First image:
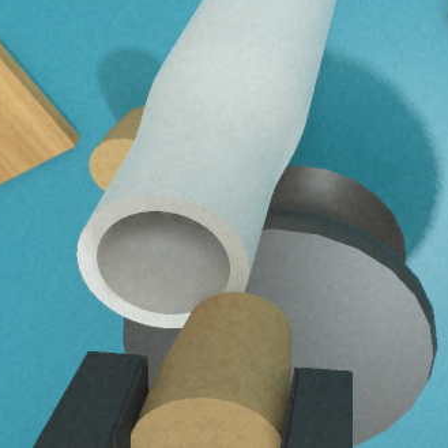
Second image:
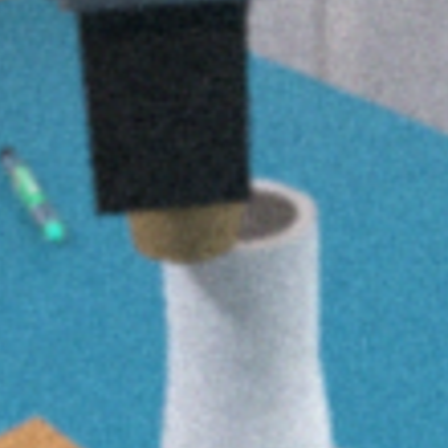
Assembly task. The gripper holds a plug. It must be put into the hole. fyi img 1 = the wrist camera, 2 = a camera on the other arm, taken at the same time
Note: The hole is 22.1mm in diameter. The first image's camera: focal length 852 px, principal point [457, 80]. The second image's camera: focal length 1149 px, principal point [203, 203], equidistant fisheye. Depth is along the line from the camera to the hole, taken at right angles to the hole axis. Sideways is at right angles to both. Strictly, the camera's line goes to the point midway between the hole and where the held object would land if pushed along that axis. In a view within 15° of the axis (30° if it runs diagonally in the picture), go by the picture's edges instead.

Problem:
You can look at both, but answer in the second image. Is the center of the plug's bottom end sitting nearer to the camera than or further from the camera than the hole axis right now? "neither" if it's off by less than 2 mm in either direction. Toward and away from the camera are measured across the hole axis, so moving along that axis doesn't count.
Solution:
Nearer

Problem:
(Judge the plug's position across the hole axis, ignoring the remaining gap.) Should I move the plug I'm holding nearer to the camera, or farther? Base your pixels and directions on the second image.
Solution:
I should move it farther.
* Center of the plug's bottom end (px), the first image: [239, 331]
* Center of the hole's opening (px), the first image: [163, 264]
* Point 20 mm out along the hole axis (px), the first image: [127, 352]
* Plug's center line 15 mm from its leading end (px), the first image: [221, 400]
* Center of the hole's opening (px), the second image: [238, 213]
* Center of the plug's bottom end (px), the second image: [185, 238]
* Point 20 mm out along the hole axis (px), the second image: [234, 111]
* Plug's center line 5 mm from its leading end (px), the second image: [184, 211]
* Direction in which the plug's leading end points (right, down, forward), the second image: [0.05, 0.89, 0.44]
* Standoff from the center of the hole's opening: 3.1 mm
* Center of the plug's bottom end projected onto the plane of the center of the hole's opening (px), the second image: [186, 254]
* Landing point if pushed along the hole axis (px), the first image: [242, 319]
